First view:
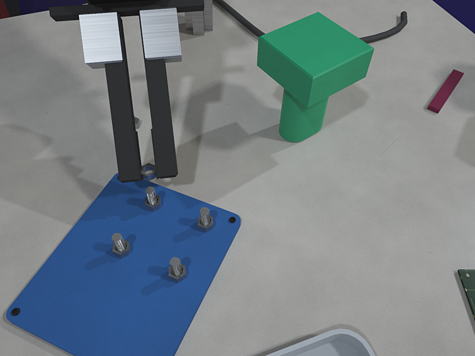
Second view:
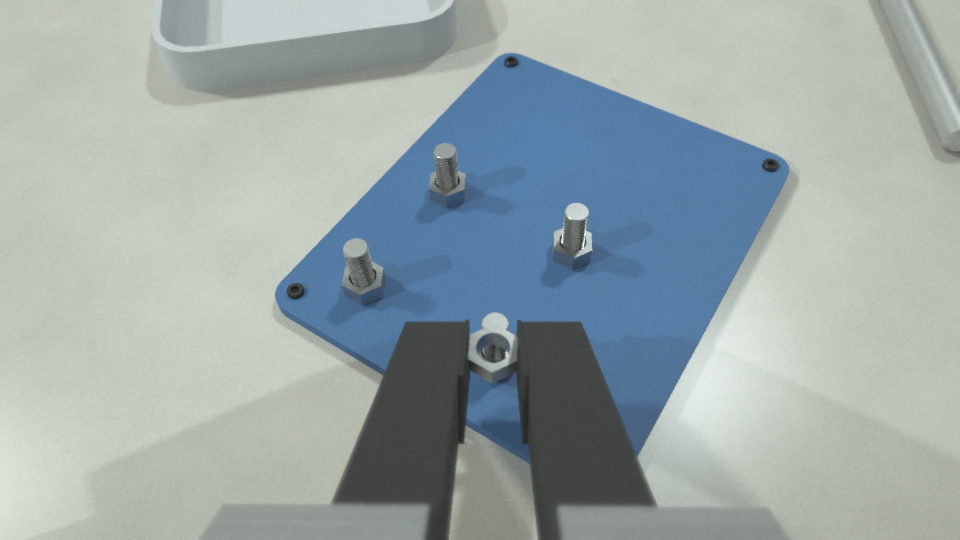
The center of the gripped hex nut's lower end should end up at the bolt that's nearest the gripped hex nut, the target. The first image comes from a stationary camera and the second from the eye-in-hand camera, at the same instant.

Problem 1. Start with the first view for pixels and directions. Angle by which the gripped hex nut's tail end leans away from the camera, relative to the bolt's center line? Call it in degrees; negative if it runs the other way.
0.0
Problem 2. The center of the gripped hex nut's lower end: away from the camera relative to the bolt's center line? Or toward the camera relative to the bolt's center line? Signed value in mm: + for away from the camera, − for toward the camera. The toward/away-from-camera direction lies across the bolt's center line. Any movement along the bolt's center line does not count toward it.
10.2
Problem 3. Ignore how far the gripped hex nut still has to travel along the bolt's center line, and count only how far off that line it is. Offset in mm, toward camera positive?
-10.2 mm
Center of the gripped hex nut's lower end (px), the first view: x=149, y=174
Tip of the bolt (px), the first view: x=149, y=190
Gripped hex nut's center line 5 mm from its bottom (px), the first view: x=148, y=169
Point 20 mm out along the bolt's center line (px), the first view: x=144, y=170
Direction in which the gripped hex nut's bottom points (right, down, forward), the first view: [-0.01, 0.61, 0.79]
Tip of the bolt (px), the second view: x=495, y=323
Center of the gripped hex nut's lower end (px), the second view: x=493, y=359
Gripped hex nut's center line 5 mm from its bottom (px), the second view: x=493, y=347
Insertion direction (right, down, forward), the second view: [0.02, 0.58, 0.81]
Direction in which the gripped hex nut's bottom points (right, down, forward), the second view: [0.02, 0.58, 0.81]
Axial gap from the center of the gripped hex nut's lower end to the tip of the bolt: 2.8 mm
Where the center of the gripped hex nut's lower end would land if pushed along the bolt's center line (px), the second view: x=493, y=366
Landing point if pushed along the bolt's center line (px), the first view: x=150, y=177
